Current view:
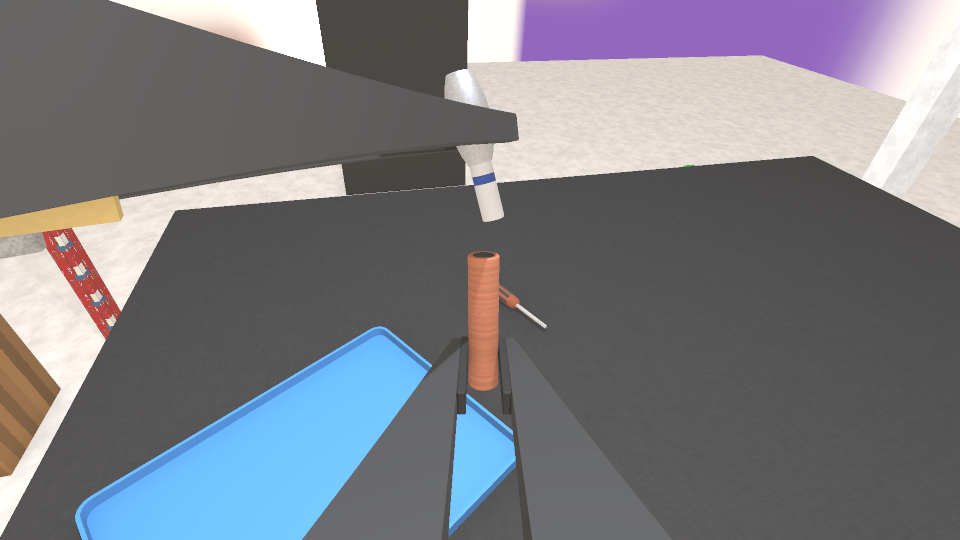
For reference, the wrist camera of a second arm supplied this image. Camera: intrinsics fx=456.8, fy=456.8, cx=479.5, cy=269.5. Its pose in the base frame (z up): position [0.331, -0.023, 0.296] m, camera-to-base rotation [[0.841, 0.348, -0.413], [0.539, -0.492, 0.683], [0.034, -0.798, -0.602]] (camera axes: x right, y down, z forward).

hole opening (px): (483, 254)
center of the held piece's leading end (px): (493, 218)
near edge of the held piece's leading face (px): (493, 220)
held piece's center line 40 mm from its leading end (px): (459, 79)
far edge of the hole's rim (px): (483, 252)
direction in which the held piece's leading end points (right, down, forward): [0.24, 0.93, 0.27]
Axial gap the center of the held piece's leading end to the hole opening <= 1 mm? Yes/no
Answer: no
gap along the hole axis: 12.2 mm
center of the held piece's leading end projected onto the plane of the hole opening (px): (493, 257)
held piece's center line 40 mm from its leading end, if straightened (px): (494, 74)
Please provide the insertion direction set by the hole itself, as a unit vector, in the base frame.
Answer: [0.21, -0.27, -0.94]
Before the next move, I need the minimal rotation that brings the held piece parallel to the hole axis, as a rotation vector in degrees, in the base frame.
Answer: [-6, 12, -5]
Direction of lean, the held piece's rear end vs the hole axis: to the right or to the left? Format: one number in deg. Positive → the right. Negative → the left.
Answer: -14
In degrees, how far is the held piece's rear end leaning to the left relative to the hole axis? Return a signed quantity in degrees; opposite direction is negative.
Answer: 14
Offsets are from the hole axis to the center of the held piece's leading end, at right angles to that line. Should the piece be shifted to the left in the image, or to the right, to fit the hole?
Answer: It should be shifted to the left.
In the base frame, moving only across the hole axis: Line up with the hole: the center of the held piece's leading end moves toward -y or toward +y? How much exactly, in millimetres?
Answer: +y, 1.4 mm
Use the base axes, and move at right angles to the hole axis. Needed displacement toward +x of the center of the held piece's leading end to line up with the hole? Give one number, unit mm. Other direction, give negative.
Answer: -4.4
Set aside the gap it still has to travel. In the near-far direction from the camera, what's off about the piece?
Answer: It's too near the camera.
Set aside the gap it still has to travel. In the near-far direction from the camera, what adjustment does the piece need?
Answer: Move it farther from the camera.
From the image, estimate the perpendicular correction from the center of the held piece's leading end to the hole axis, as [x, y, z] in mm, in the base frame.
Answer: [-4.4, 1.4, -1.4]
